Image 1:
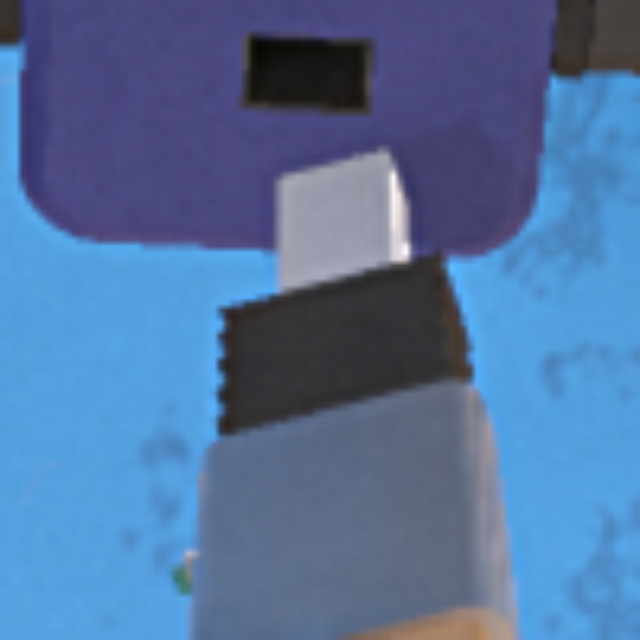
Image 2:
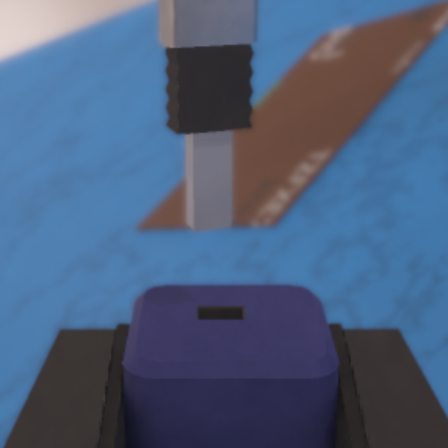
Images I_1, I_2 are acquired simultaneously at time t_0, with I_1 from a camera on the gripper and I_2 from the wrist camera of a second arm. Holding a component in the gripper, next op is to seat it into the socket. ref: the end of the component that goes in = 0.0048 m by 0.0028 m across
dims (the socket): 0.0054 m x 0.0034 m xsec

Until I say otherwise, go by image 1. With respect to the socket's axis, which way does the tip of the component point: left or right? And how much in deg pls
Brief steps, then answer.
Tip at (342, 189)
30 mm back along its center line: (351, 575)
If it were straight, that would be at (351, 575)
The difference has a component of 0.0 px right
At about 28.09 px/mm, that's 0.0 / 28.09 = 0.0 mm
Its tail end leans asin(0.0 / 30) = 0° that way
Answer: 0°

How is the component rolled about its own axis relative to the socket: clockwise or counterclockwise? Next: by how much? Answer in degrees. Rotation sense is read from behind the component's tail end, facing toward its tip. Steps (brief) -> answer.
Across its tip, its midline runs from (288, 204) to (397, 175)
Matched to the socket, that would run from (286, 186) to (399, 192)
So it's rolled about 20° counterclockwise
Answer: counterclockwise, 20°
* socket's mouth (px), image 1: (307, 74)
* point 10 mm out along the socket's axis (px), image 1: (308, 174)
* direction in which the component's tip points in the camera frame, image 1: [0.00, -0.42, 0.91]
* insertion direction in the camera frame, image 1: [0.00, -0.42, 0.91]
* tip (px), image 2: (209, 226)
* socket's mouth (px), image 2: (221, 312)
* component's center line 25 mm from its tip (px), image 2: (209, 14)
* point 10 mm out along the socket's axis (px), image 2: (221, 235)
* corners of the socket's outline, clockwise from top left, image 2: (198, 306), (242, 306), (243, 318), (198, 318)
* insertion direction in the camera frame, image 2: [0.00, 0.97, 0.26]
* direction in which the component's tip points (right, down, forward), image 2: [0.00, 0.97, 0.26]
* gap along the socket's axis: 11.1 mm
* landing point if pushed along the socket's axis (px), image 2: (209, 312)
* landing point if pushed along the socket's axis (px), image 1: (340, 77)
